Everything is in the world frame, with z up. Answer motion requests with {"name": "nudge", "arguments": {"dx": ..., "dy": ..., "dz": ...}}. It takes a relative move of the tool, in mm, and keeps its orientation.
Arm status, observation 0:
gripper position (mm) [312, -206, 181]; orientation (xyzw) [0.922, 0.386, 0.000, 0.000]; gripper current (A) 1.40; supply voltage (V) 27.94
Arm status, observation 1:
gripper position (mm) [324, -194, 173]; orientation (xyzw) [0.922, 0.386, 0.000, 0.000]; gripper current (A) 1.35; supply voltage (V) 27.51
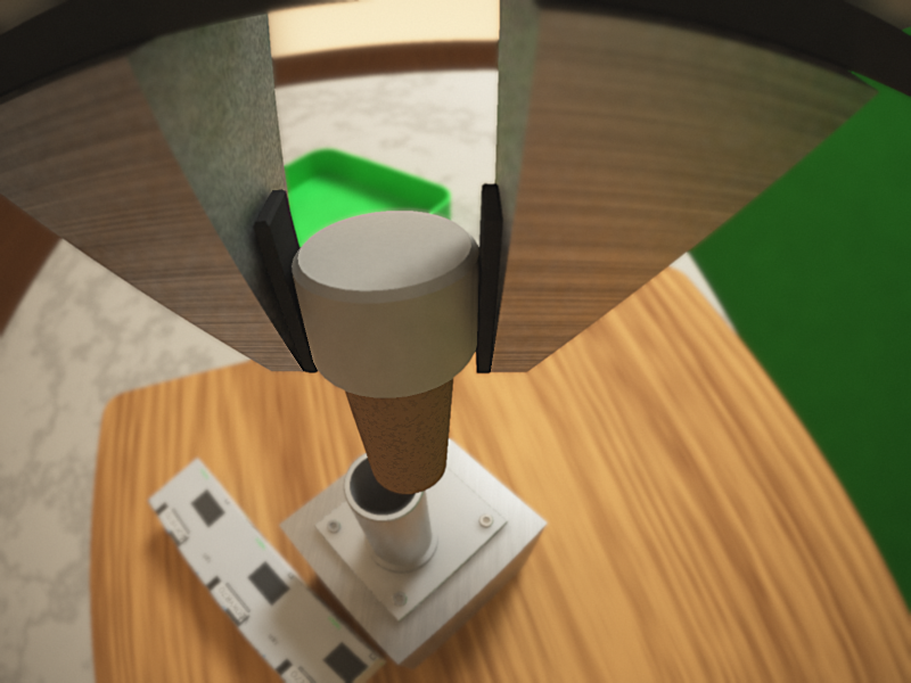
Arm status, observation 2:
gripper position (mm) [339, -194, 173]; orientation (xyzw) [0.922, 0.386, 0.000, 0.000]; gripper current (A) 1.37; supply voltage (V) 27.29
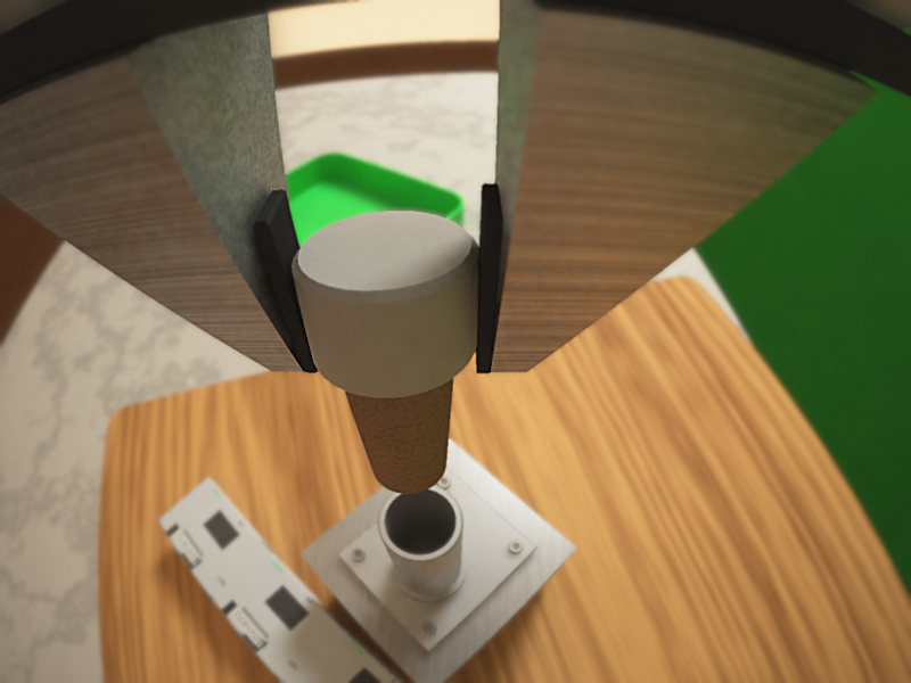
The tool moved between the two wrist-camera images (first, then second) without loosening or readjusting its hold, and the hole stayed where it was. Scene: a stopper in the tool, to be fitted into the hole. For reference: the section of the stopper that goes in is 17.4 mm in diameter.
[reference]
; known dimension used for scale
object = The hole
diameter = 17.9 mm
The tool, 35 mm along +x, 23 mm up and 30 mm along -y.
{"name": "nudge", "arguments": {"dx": 35, "dy": -30, "dz": 23}}
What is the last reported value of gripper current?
1.37 A
